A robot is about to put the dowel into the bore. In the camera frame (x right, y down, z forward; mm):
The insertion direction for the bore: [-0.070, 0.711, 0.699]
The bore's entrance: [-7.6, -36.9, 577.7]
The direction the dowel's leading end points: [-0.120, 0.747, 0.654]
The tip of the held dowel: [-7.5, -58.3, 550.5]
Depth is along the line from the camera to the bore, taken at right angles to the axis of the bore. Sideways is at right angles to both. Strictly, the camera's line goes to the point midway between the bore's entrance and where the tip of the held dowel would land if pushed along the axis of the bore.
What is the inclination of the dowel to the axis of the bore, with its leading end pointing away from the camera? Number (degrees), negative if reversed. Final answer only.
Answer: -3.4
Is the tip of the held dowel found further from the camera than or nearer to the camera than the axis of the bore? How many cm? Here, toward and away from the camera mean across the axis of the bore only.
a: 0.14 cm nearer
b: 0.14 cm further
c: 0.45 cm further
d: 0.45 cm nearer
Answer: d
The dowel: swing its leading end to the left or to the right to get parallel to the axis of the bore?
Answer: right
